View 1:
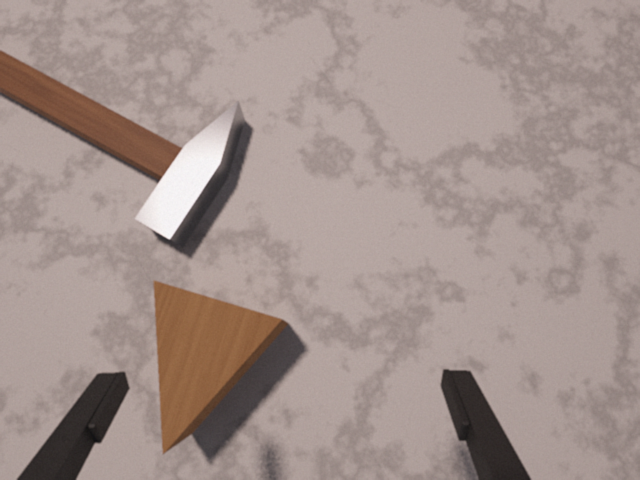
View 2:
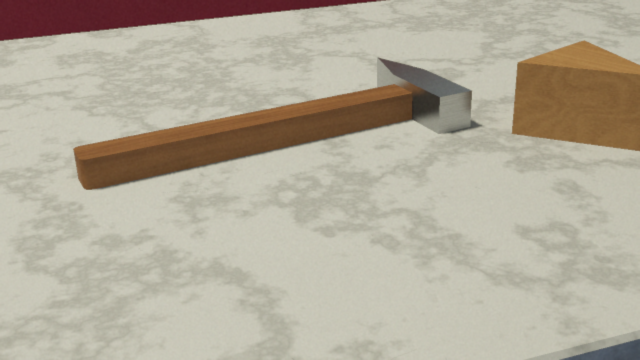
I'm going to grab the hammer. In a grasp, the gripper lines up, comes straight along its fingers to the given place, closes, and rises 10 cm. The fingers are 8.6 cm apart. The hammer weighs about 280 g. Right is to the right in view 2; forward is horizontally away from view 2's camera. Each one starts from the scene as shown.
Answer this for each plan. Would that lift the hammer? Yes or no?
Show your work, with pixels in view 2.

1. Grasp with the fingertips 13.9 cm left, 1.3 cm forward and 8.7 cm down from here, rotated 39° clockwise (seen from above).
Open fingertips: [311, 74] and [444, 57]
Their height above the table: 2.7 cm
Way in: clear.
Between the pads: nothing. They close 0.4 cm short of it.
Answer: No

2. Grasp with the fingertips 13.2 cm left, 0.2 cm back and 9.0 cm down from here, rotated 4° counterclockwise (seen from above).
Open fingertips: [359, 100] and [420, 59]
Their height above the table: 2.3 cm
Way in: clear.
The fingers overlap it by 0.1 cm from their tips.
They meet a corner or a slope.
That's too steep for friction to hold.
Answer: No
